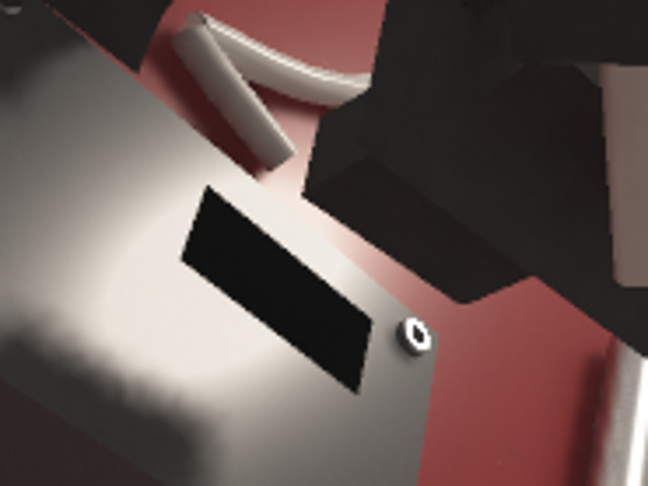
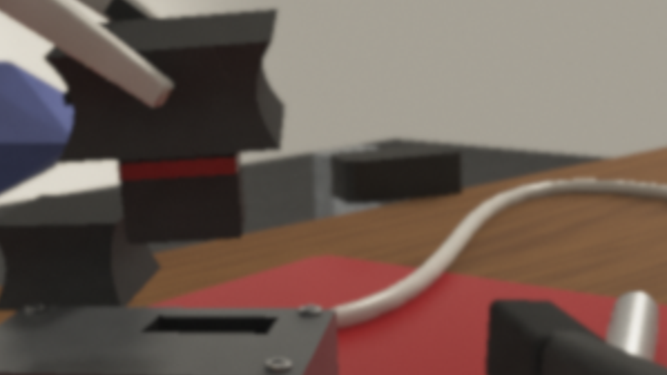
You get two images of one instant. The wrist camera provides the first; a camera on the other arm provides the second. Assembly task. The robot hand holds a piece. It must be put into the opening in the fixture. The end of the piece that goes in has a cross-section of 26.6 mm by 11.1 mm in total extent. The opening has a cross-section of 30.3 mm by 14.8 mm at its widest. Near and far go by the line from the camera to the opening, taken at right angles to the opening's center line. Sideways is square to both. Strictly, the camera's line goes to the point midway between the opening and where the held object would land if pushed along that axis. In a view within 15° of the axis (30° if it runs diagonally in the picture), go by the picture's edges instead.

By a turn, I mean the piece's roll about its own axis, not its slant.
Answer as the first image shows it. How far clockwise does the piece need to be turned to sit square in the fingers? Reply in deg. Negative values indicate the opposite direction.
+8.2
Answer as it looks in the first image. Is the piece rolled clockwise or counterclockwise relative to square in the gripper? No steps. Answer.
counterclockwise
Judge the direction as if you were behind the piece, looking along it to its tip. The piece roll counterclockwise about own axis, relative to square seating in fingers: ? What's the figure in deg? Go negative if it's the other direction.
+8.2
